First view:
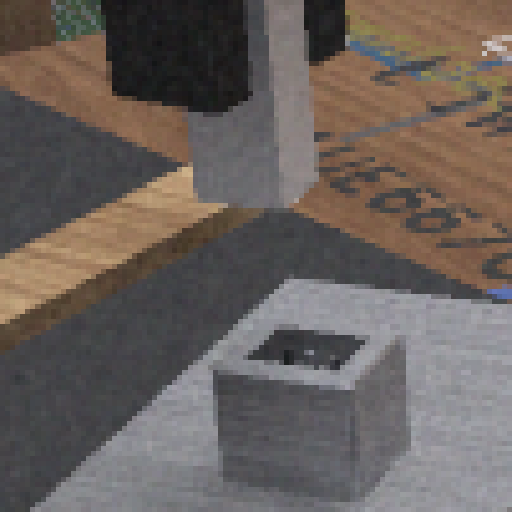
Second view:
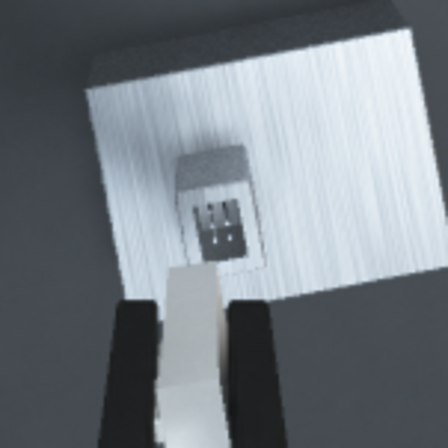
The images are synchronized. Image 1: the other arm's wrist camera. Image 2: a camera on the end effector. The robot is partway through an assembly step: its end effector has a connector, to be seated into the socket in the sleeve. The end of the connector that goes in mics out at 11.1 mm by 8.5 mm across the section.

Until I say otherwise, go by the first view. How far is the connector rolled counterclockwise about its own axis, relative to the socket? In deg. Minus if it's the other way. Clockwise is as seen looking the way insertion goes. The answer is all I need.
-1
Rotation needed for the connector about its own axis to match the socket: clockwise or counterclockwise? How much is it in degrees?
counterclockwise, 1 deg
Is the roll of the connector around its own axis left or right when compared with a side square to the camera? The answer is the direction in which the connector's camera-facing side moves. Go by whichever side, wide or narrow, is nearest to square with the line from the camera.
left
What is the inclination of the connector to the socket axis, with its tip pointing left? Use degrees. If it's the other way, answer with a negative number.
-1
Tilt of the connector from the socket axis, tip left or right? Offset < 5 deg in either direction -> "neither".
neither
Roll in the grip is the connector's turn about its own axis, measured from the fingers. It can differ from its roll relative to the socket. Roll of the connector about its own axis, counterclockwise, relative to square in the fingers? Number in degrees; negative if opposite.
+9
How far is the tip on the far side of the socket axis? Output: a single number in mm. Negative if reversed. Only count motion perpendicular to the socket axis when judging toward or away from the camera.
-2.7
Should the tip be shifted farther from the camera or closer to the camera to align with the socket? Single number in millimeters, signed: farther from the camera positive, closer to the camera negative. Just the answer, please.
+2.7
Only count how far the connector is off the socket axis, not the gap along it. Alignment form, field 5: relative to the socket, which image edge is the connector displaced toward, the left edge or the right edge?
Left edge
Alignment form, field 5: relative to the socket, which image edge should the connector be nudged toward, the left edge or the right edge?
Right edge
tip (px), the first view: (257, 192)
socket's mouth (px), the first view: (307, 348)
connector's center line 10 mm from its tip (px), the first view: (249, 108)
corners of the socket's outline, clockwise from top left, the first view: (244, 358), (279, 325), (370, 338), (337, 372)
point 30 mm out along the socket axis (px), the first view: (287, 102)
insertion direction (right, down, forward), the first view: [0.08, 0.93, 0.37]
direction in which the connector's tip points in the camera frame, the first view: [0.09, 0.92, 0.38]
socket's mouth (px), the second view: (220, 231)
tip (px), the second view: (197, 294)
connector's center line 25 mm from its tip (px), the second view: (195, 413)
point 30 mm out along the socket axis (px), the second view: (226, 343)
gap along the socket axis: 20.7 mm
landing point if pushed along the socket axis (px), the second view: (196, 223)
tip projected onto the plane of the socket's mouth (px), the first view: (271, 361)
